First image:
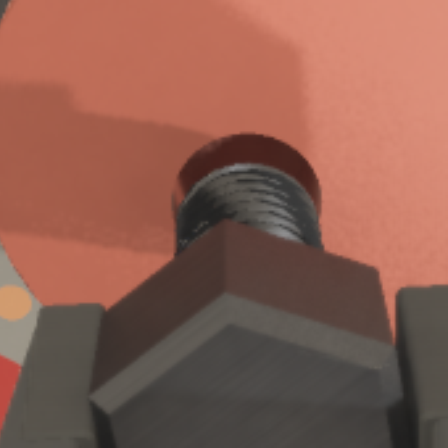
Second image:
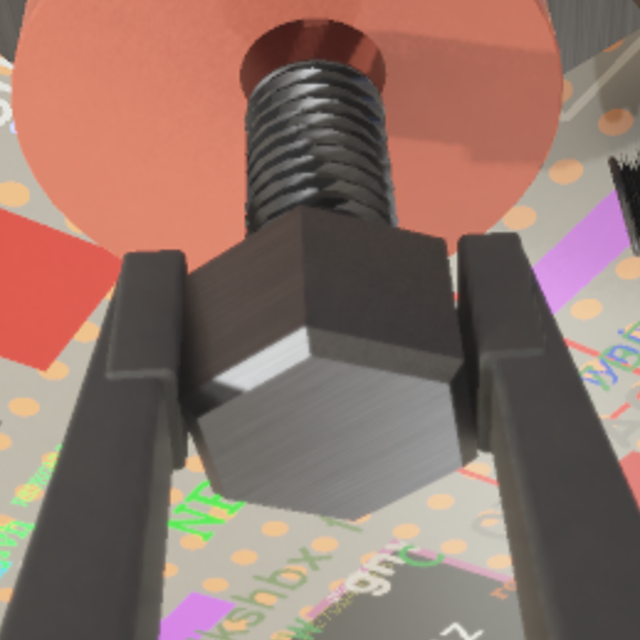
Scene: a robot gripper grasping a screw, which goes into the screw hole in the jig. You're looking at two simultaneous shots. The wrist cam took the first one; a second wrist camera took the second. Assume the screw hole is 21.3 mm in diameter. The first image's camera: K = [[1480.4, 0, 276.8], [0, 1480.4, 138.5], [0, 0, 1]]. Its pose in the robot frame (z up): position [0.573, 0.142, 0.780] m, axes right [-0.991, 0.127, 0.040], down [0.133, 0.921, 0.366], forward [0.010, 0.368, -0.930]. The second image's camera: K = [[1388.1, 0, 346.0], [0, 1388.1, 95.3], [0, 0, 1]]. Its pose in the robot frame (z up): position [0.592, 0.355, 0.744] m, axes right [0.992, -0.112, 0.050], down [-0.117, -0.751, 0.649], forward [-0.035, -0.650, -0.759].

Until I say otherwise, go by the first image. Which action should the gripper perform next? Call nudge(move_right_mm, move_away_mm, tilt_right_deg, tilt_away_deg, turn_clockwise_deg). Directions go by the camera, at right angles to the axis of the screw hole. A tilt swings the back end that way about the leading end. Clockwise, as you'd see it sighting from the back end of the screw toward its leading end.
nudge(0.0, -0.2, 0, 0, 0)

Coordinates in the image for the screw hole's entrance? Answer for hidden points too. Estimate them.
(246, 203)

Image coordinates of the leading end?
(248, 226)

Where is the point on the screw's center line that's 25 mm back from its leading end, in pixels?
(251, 312)

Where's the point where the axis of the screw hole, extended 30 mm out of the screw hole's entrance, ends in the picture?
(251, 303)

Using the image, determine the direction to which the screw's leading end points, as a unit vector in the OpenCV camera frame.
[-0.03, -0.36, 0.93]

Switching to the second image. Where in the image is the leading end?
(314, 108)

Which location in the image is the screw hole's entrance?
(313, 76)

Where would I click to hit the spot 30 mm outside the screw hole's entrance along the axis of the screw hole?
(320, 225)

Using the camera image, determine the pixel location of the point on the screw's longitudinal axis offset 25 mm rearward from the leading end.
(322, 238)

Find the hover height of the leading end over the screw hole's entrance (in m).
0.0073

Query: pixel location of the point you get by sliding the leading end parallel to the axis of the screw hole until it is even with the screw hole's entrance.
(313, 75)

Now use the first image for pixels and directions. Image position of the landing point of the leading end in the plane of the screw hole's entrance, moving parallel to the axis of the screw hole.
(246, 204)
